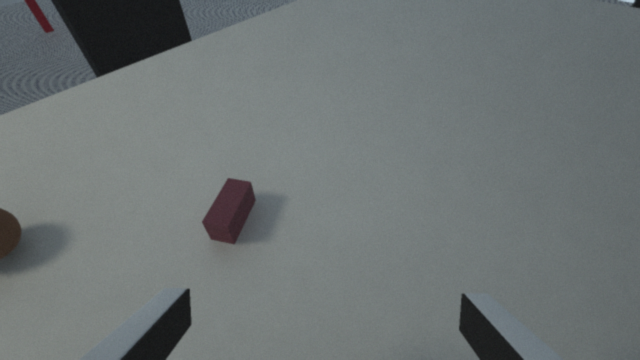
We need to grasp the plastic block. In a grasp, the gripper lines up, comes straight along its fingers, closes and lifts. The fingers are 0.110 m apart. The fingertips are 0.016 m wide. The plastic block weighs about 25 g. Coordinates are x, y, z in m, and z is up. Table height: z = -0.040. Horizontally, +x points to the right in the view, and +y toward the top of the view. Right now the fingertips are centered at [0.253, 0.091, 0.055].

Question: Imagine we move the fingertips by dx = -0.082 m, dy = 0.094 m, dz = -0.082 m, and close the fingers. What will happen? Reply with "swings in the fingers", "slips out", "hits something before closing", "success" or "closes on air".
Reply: success
